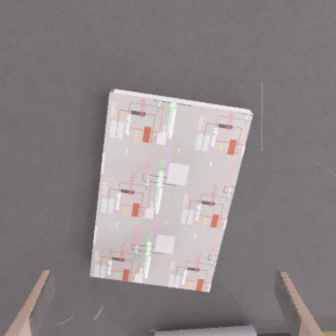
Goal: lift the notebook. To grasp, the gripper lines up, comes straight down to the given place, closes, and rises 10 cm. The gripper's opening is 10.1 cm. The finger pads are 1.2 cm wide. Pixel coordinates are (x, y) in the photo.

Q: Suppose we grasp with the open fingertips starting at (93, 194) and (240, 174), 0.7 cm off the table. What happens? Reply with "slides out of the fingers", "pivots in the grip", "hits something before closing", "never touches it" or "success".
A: success
